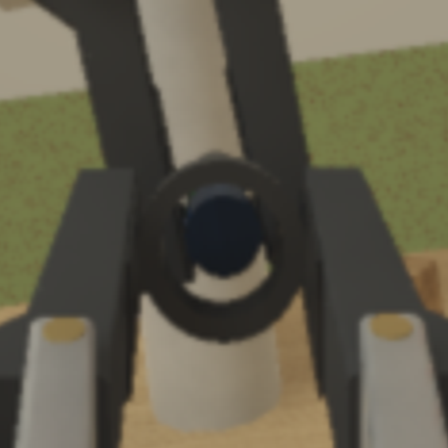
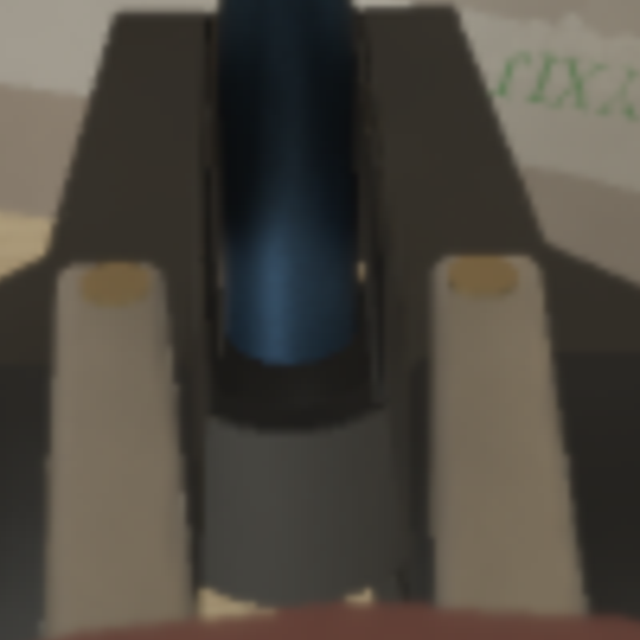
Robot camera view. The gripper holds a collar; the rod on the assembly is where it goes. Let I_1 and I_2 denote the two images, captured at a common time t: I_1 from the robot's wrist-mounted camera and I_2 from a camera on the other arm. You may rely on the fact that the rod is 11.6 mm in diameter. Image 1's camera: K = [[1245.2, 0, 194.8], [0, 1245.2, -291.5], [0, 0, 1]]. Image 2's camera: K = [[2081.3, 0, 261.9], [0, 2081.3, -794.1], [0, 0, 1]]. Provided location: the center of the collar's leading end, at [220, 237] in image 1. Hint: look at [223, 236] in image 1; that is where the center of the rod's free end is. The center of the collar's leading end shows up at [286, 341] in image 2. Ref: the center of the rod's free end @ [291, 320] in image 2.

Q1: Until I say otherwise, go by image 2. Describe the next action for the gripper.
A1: It's lined up and straight, so slide it straight on.
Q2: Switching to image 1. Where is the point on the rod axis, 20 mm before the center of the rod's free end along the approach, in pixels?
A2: [225, 253]
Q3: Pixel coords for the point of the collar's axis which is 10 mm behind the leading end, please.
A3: [221, 245]
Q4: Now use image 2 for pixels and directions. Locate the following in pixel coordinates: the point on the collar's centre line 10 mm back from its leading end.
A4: [288, 452]
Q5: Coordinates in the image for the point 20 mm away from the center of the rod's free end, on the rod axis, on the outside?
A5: [295, 541]
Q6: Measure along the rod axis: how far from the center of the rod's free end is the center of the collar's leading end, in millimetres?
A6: 1.8 mm
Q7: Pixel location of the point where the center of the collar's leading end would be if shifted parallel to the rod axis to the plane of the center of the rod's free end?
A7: [286, 321]
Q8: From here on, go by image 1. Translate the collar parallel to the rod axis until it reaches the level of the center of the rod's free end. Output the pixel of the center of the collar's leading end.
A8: [220, 236]
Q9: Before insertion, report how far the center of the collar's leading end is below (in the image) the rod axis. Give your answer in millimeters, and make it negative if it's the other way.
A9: -0.1
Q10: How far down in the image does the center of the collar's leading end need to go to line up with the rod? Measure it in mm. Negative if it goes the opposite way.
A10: 0.1
